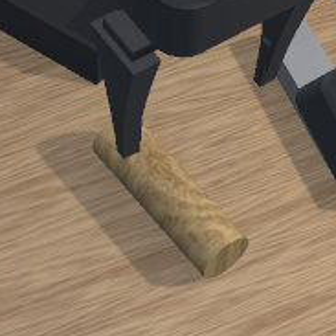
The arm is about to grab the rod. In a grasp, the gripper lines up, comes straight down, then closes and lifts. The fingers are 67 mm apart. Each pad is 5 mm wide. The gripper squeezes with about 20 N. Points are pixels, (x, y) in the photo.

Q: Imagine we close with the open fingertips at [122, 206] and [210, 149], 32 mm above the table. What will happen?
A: It slips out as the fingers close.
